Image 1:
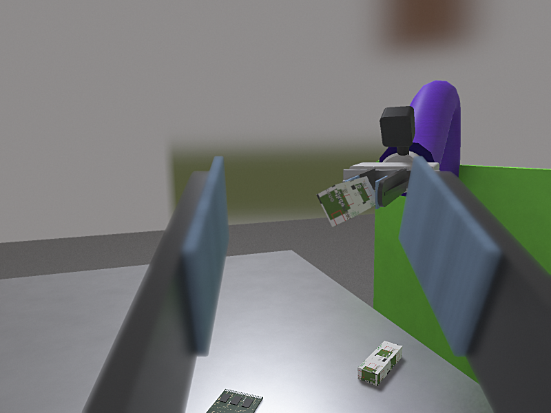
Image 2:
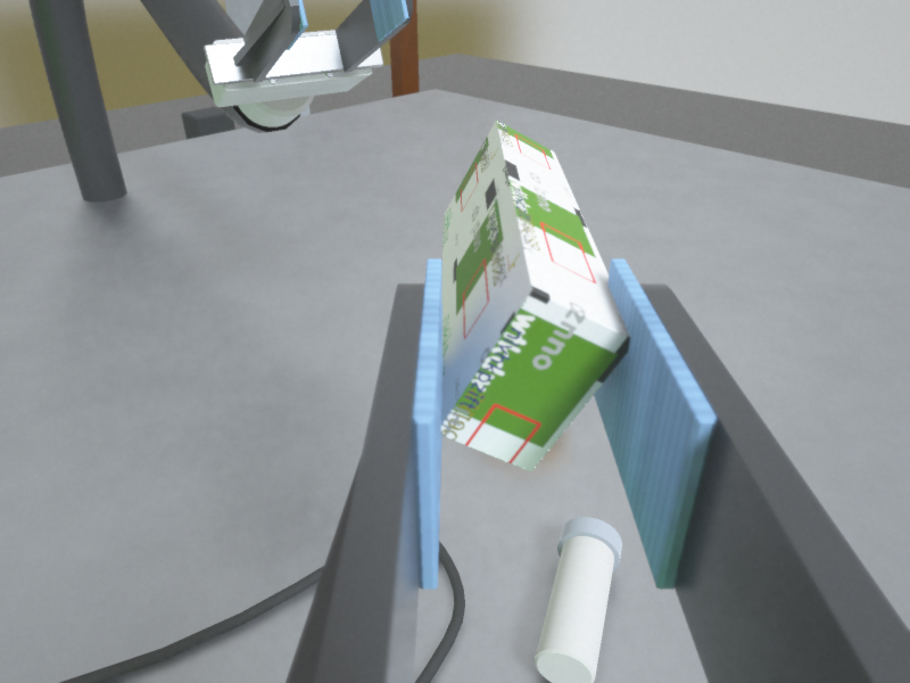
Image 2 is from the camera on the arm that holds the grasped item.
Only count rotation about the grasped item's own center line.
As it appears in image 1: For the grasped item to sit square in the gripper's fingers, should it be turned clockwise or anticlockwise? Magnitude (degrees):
clockwise, 28°
